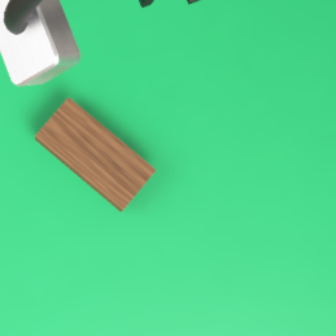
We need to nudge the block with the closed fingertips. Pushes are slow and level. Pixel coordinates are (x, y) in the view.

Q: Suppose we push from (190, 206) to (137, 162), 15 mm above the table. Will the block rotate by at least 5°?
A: Yes.
